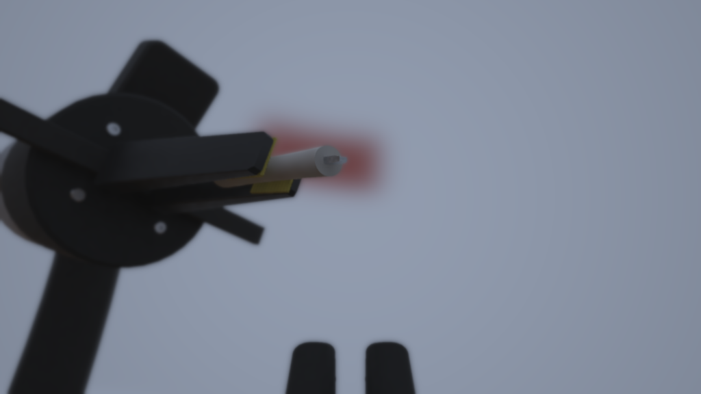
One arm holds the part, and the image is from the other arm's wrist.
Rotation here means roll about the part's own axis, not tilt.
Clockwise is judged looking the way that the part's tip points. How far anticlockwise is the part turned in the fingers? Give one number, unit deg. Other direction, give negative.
-25.1

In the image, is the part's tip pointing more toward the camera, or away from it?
Toward

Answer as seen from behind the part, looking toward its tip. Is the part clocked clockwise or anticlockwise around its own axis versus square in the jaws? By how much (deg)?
25.1 degrees clockwise

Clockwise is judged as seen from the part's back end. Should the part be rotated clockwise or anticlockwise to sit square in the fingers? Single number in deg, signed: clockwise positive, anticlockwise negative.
-25.1

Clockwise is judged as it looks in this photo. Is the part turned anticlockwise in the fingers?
Yes
